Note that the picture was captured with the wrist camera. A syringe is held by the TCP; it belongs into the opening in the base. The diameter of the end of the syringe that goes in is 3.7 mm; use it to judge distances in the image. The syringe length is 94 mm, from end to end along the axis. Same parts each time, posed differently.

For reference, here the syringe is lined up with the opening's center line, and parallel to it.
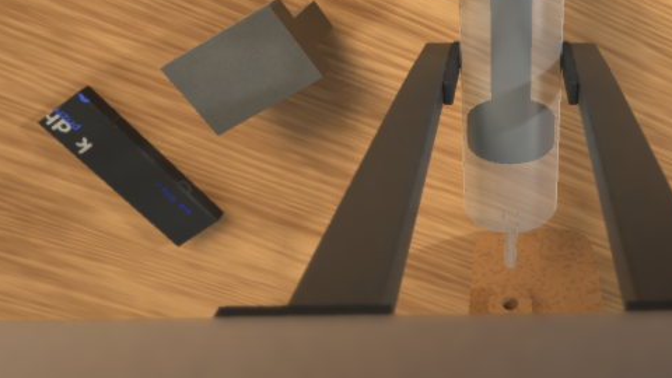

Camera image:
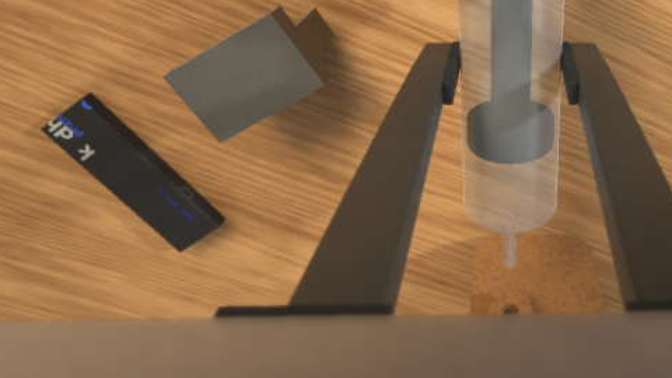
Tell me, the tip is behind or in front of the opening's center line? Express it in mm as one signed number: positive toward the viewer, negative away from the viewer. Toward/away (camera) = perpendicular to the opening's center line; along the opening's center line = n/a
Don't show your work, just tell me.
+0.2

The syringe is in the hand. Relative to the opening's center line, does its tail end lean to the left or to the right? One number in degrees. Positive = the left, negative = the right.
0
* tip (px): (509, 264)

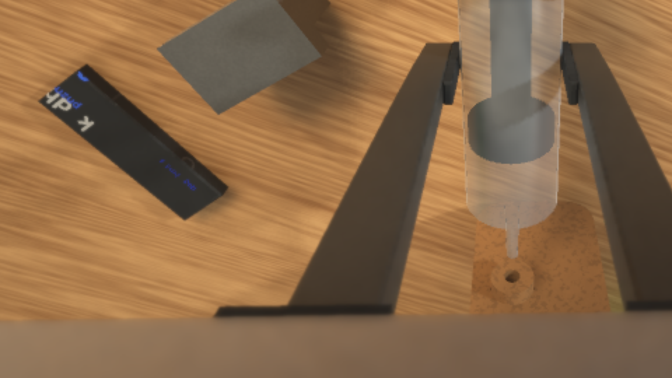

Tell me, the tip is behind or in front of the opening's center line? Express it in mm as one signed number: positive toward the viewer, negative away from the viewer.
+0.1

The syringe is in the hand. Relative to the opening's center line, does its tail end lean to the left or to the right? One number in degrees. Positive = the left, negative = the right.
0
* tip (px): (512, 254)
